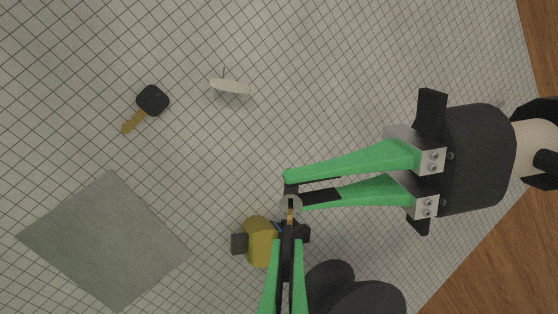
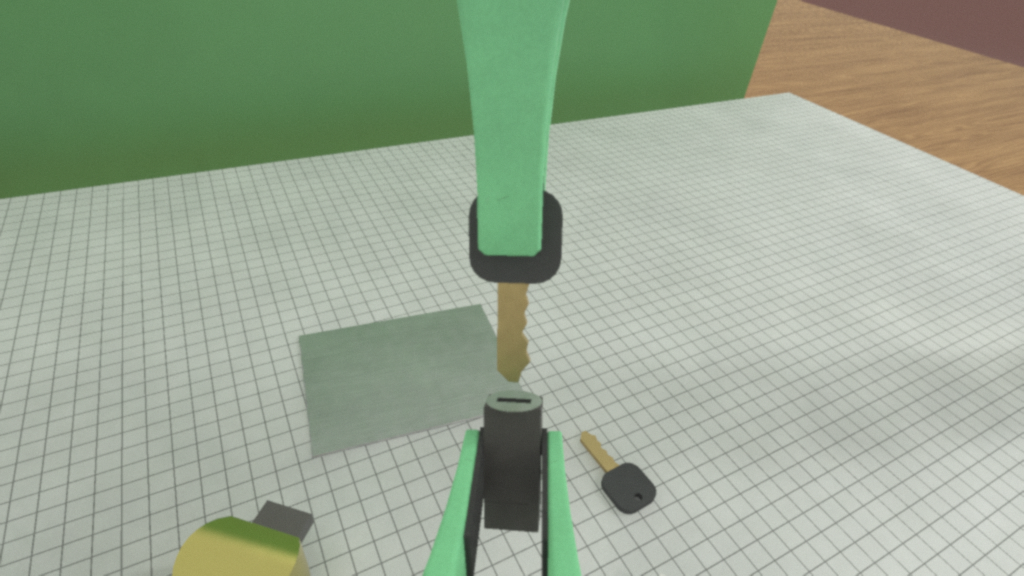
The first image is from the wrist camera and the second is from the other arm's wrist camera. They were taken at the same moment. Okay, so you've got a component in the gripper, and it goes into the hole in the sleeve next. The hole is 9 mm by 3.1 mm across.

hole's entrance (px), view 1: (290, 204)
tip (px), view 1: (290, 209)
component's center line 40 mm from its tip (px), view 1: (287, 256)
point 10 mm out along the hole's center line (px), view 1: (290, 213)
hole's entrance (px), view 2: (514, 400)
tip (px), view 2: (514, 380)
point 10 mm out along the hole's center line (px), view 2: (514, 363)
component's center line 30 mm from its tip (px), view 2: (515, 265)
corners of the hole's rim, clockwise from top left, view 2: (497, 397), (531, 399), (530, 403), (496, 401)
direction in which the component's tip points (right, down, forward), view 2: [-0.01, 0.98, 0.20]
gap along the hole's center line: 5.5 mm
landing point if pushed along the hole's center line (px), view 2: (513, 400)
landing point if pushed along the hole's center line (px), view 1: (290, 204)
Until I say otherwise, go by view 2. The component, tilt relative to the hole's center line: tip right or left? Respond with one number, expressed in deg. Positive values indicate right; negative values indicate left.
0
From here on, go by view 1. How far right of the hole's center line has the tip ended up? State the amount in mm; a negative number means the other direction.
0.0
